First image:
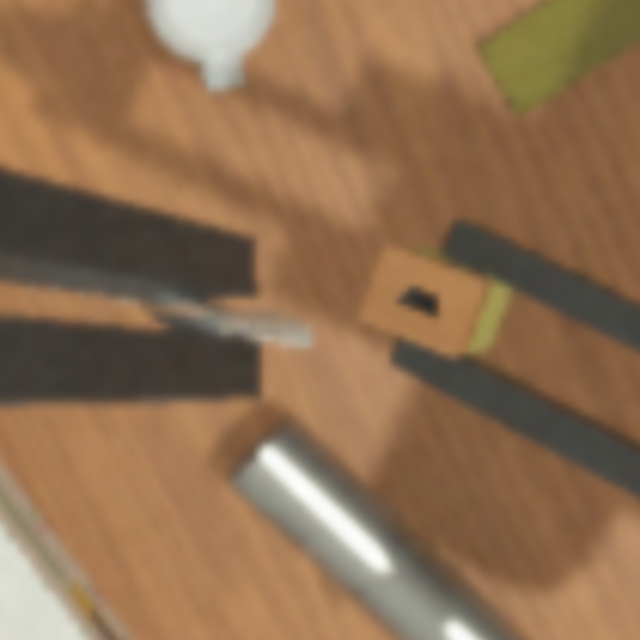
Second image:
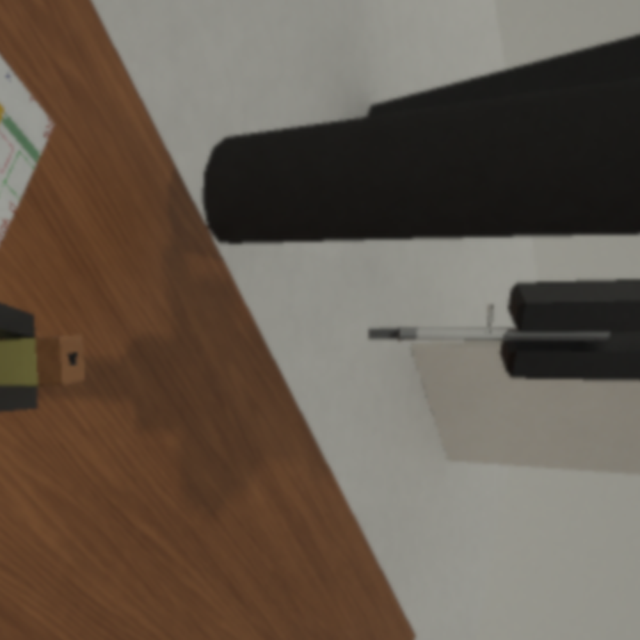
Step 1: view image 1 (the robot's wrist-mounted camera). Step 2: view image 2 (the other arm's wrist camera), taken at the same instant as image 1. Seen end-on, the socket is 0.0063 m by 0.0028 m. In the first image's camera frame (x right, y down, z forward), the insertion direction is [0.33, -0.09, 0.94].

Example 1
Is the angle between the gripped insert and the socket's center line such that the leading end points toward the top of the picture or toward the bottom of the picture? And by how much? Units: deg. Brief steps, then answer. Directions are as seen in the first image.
Leading end at (292, 328)
30 mm back along its center line: (203, 317)
If it were straight, that would be at (199, 338)
The difference has a component of 20.3 px toward the top of the picture
At about 11.1 px/mm, that's 20.3 / 11.1 = 1.8 mm
Its tail end leans asin(1.8 / 30) = 3° that way, so its leading end points toward the bottom of the picture
So: 3° down
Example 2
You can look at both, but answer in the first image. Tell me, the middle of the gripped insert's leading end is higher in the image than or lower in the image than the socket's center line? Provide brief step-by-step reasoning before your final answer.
Leading end at (292, 328), socket at (421, 300)
Gap along the axis ≈ 62.9 mm
Pushed straight in, it lands at (419, 315)
Its miss has a component of 14.8 px toward the bottom of the picture
Scale that way ≈ 7.28 px/mm
Offset = 14.8 / 7.28 = 2.0 mm
So: Lower
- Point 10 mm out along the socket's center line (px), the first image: (405, 301)
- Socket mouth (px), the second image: (72, 359)
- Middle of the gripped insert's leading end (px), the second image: (368, 333)
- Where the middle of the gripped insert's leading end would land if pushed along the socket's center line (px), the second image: (71, 351)
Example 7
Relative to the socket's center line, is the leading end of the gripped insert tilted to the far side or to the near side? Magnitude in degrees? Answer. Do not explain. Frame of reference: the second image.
1° to the near side
